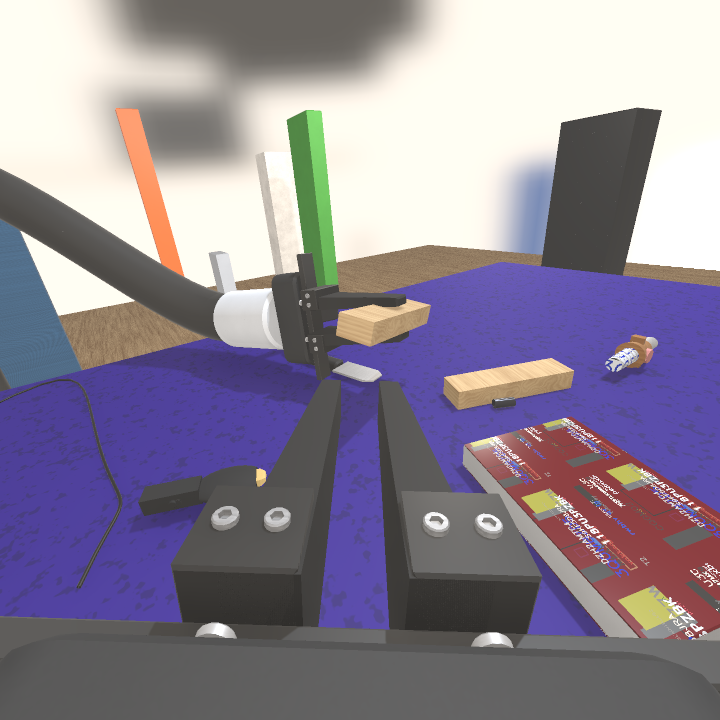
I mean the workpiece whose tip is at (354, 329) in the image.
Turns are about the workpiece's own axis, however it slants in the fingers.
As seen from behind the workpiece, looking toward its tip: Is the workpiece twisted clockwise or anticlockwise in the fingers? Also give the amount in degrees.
15 degrees anticlockwise
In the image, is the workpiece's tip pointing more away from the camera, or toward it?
toward
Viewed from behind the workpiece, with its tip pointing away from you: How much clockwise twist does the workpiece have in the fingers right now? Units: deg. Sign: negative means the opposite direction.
-15
